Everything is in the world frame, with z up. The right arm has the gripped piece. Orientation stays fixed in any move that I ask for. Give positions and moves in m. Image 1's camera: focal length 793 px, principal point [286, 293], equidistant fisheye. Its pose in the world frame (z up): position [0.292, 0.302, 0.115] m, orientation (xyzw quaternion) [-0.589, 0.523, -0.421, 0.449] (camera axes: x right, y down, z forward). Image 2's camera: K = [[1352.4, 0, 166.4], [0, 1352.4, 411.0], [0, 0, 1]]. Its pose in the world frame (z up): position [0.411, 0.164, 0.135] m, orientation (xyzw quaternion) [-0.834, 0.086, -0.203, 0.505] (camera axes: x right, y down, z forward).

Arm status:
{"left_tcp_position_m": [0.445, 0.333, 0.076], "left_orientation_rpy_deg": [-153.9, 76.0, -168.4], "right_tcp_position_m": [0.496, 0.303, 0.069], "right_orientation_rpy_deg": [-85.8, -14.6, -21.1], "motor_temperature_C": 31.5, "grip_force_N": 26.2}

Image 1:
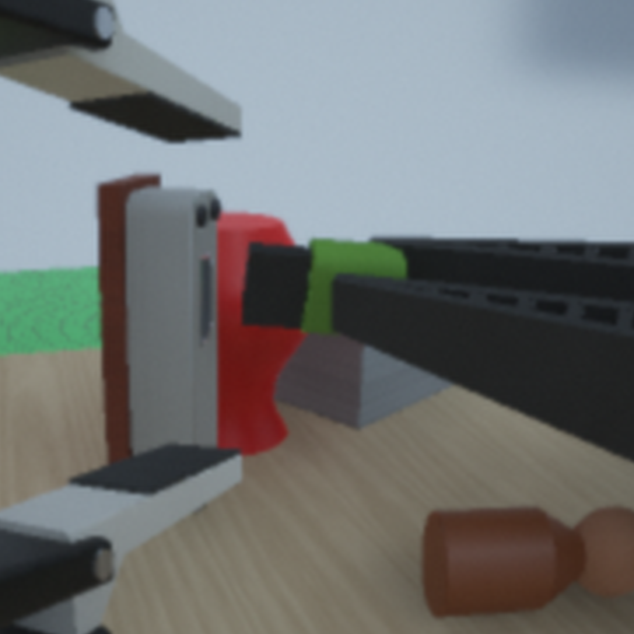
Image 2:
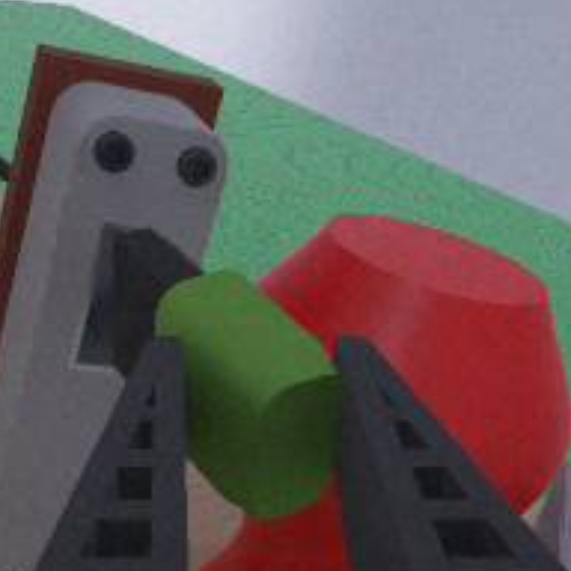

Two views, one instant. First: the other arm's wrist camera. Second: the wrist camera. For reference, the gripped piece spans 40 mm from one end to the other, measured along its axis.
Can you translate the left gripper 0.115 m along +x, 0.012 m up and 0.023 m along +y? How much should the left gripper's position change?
[0.115, 0.023, 0.012]

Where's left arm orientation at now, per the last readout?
[-153.9, 76.0, -168.4]
